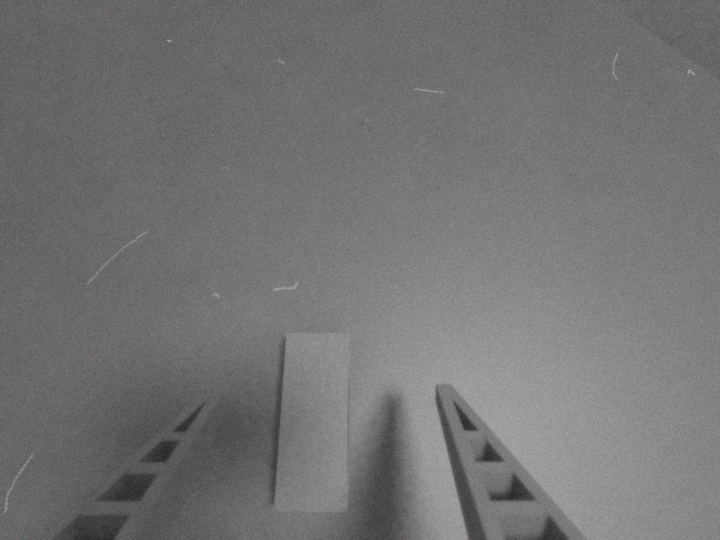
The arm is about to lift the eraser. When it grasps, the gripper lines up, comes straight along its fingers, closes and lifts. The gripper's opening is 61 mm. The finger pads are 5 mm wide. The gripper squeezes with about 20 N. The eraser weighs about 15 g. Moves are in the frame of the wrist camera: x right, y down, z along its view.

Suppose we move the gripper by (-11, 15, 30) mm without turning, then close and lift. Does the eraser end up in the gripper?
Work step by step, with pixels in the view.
Open fingertips: (226, 410) and (392, 410)
Their height above the table: 10 mm
Way in: clear.
The fingers overlap it by 7 mm from their tips.
Width at the pads: 23 mm
Once gripped, the pads press on it head-on.
Weight: about 15 g
Center of mass: (316, 416)
The pads can hold that.
Answer: Yes

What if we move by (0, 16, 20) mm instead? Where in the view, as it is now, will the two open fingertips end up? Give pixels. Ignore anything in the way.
(246, 422) and (425, 421)

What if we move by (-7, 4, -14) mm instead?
(185, 424) and (417, 423)

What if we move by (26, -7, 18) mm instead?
(321, 355) and (502, 354)

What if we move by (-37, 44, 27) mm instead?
(149, 492) and (319, 492)

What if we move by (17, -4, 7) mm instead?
(290, 374) and (486, 373)

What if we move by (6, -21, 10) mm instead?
(259, 318) and (449, 317)
